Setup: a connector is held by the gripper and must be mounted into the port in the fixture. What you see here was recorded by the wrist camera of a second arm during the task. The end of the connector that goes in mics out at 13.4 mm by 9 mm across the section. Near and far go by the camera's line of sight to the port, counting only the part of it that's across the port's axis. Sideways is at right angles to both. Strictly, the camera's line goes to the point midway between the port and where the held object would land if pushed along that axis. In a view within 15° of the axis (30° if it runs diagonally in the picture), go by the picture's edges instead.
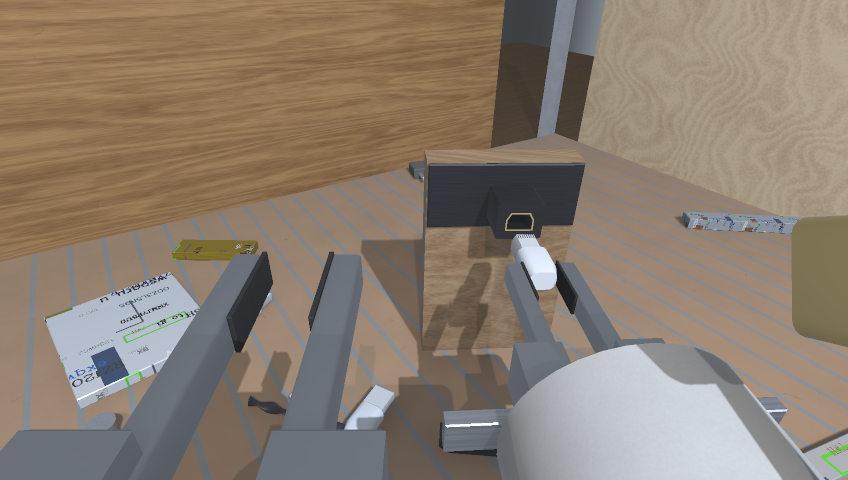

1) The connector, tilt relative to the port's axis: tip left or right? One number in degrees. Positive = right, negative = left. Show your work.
Tip at [523, 241]
30 mm back along its center line: [539, 273]
If it were straight, that would be at [539, 273]
The difference has a component of 0.0 px right
At about 2.11 px/mm, that's 0.0 / 2.11 = 0.0 mm
Its rear end leans asin(0.0 / 30) = 0° that way
Answer: 0

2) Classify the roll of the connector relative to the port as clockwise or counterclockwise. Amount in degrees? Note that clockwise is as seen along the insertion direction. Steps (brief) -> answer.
Across its tip, its midline runs from [511, 241] to [536, 241]
Matched to the port, that would run from [511, 241] to [536, 241]
So it's rolled about 0°
Answer: 0 degrees

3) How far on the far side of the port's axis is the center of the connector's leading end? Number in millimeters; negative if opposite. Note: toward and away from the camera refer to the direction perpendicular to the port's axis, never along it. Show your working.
Tip at [523, 241], port at [519, 222]
Gap along the axis ≈ 10.7 mm
Pushed straight in, it lands at [518, 231]
Its miss has a component of 8.3 px farther from the camera
Scale that way ≈ 1.52 px/mm
Offset = 8.3 / 1.52 = 5.5 mm
Answer: 5.5
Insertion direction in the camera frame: [-0.07, -0.51, 0.86]
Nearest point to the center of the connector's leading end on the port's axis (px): [524, 231]
